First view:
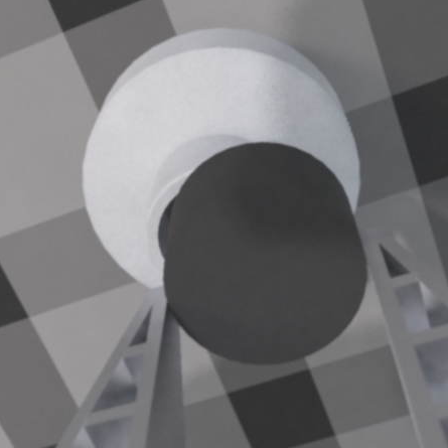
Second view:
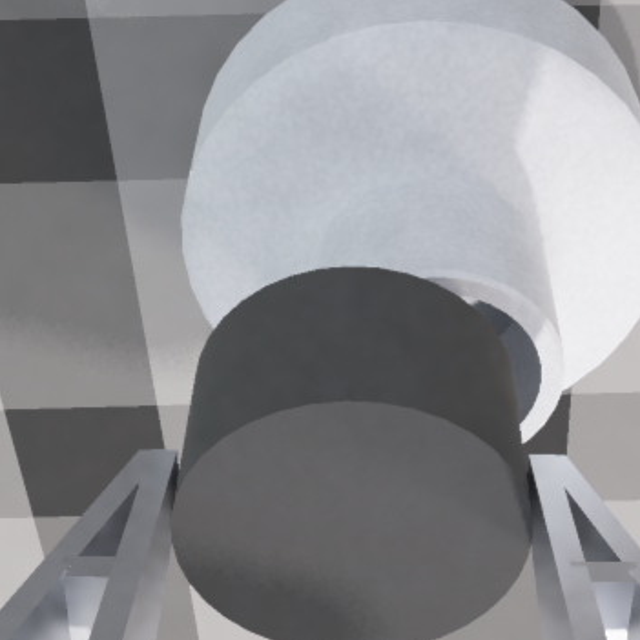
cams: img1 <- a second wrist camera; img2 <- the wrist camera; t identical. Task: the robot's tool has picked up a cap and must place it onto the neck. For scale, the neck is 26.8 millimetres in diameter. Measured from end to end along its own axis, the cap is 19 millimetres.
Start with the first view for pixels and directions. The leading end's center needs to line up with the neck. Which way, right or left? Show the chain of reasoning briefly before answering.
Leading end at [260, 227], neck at [218, 236]
Gap along the axis ≈ 2.0 mm
Pushed straight on, it lands at [260, 223]
Its miss has a component of 42.0 px right
Scale that way ≈ 5.62 px/mm
Offset = 42.0 / 5.62 = 7.5 mm
Answer: Left

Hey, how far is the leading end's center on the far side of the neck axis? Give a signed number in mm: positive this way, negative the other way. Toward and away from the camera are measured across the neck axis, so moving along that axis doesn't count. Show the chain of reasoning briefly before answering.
The first view: leading end at [260, 227], neck at [218, 236]
The second view: leading end at [355, 394], neck at [433, 380]
Let g be the gap along the axis, d the offset away from the first view's camera, and s the offset to the right in the first view
s ≈ 7.5 mm
In the first view it looks -1.8 mm out along the axis: 0.42 g + 0.9 d - 0.05 s = -1.8
In the second view it looks 1.0 mm out along the axis: 0.64 g - 0.72 d - 0.28 s = 1.0
Solving: g = 2.0 mm, d = -2.5 mm
Answer: -2.5
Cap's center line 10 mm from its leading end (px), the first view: [262, 252]
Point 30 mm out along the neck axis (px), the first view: [215, 321]
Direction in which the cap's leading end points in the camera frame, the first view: [0.06, -0.47, 0.88]
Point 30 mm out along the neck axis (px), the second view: [446, 611]
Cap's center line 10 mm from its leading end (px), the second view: [353, 463]
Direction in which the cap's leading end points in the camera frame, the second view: [-0.02, -0.61, 0.79]
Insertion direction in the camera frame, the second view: [-0.02, -0.61, 0.79]
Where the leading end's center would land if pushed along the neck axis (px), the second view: [355, 382]
